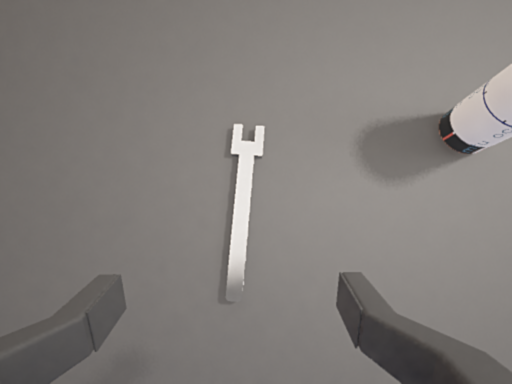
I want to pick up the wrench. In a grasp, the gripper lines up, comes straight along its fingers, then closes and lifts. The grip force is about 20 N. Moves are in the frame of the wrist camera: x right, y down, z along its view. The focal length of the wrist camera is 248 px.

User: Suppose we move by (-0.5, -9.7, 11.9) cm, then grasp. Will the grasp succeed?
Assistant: No.

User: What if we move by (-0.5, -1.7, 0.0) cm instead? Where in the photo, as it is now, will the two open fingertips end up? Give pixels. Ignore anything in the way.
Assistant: (112, 253) and (325, 251)

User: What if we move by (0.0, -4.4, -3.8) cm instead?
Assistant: (52, 190) and (380, 188)

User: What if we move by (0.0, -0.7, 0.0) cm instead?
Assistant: (124, 275) and (337, 273)

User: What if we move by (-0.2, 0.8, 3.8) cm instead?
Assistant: (155, 280) and (313, 278)

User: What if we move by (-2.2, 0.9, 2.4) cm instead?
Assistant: (107, 290) and (282, 288)
